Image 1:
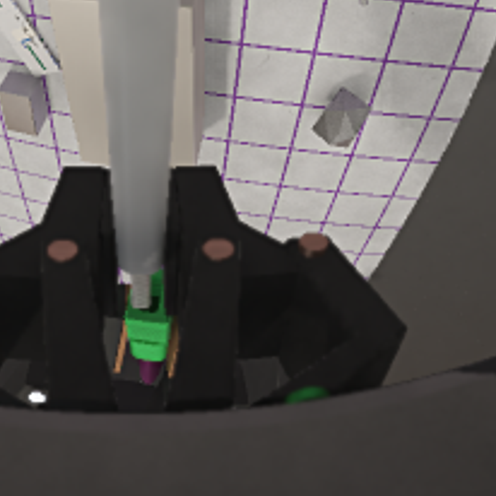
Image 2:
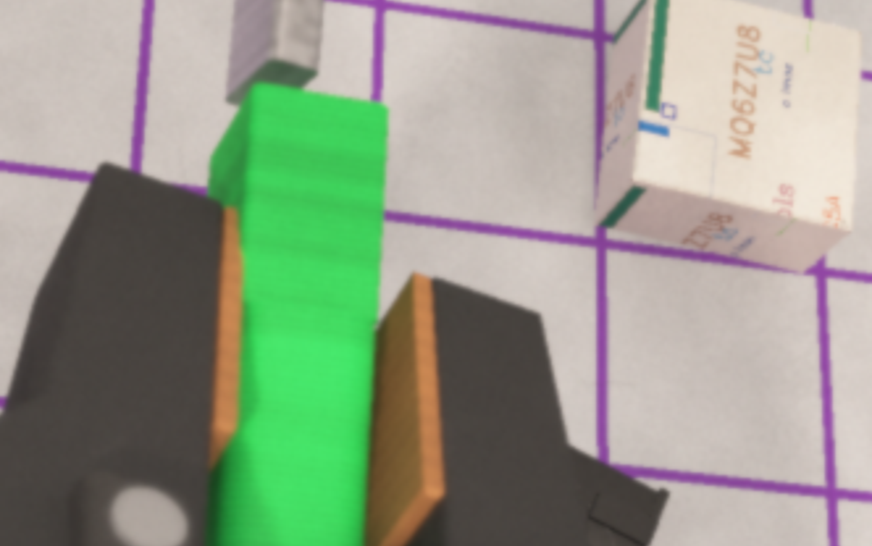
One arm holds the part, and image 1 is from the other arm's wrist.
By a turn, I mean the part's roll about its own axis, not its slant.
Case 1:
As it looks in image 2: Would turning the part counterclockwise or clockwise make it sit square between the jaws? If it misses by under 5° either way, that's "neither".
Clockwise
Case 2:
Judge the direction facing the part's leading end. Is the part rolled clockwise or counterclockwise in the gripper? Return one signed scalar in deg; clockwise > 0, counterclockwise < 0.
+6
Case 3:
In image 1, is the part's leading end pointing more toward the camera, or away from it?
Toward
